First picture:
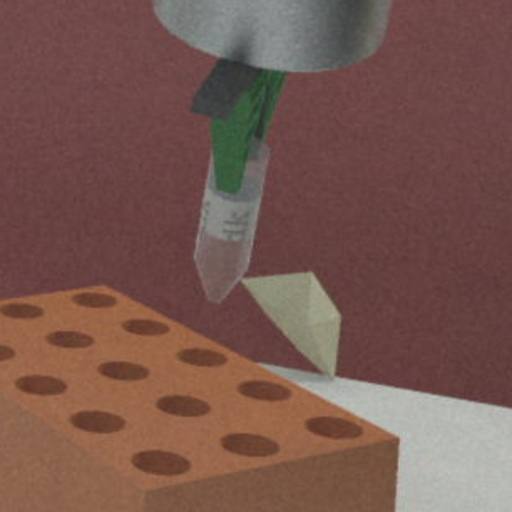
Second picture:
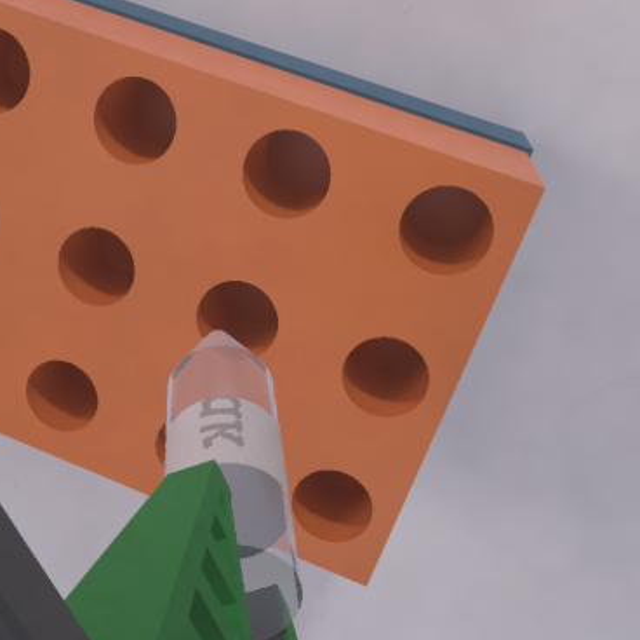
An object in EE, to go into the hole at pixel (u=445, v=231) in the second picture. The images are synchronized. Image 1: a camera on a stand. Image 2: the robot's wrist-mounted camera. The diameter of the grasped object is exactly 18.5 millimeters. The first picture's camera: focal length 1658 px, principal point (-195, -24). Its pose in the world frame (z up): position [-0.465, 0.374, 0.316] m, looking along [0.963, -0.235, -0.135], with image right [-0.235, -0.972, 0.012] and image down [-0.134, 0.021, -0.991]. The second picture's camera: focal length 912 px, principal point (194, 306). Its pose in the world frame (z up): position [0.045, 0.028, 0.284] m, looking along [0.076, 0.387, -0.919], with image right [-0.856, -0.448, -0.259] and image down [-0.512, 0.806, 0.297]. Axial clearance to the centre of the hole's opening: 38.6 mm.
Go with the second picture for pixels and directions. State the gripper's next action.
Swing the object's tail end 18° left and 6° towards the camera, pivoting on its tip. Move the object 33 mm right and 27 mm towards the camera. Then push it straight in.
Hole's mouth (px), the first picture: (333, 427)
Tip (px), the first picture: (214, 299)
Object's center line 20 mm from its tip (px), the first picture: (222, 253)
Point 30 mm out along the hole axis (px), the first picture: (338, 344)
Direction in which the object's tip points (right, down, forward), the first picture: [-0.03, 0.89, 0.45]
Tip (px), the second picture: (217, 340)
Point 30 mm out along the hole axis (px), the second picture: (444, 267)
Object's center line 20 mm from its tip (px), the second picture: (221, 401)
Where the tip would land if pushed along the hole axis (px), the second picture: (257, 284)
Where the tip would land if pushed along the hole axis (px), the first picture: (209, 403)

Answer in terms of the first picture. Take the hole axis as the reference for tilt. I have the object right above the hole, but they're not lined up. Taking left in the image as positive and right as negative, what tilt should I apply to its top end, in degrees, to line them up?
7°

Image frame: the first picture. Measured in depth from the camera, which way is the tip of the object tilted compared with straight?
Away from the camera
